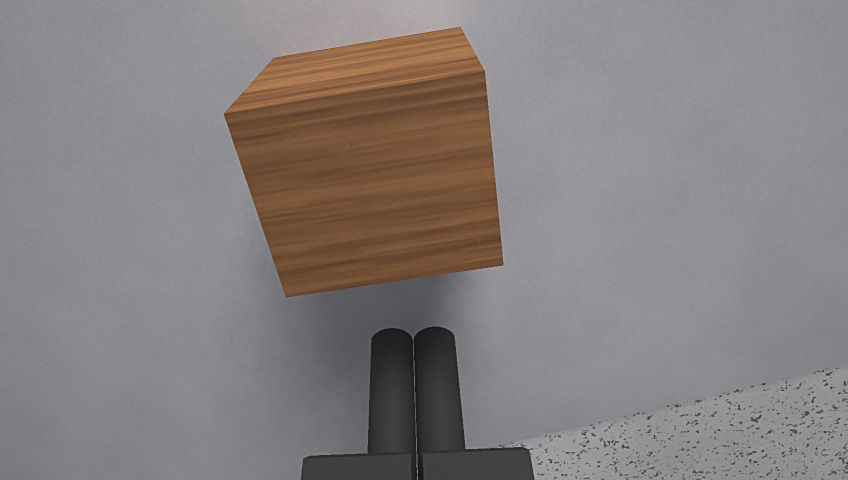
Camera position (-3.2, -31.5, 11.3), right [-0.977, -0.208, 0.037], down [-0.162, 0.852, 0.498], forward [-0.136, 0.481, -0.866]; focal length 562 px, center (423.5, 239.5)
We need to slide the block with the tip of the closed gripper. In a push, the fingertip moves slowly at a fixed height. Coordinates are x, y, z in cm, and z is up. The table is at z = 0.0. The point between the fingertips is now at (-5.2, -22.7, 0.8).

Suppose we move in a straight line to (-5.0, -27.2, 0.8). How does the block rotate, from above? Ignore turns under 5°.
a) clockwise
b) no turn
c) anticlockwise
c

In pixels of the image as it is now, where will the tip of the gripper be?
(446, 177)

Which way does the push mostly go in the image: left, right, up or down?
up

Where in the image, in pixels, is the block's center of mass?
(379, 152)

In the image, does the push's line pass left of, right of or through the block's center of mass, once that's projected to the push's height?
Right of it
